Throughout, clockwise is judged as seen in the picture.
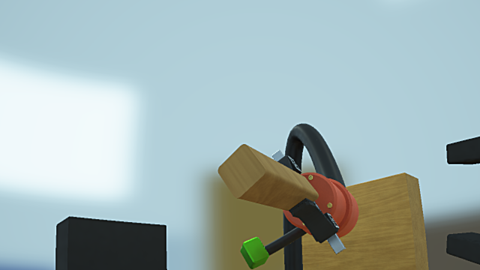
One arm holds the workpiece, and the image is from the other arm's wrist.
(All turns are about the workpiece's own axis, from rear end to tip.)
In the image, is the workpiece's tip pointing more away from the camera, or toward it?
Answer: toward
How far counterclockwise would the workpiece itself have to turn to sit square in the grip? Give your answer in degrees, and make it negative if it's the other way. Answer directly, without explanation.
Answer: -4.7
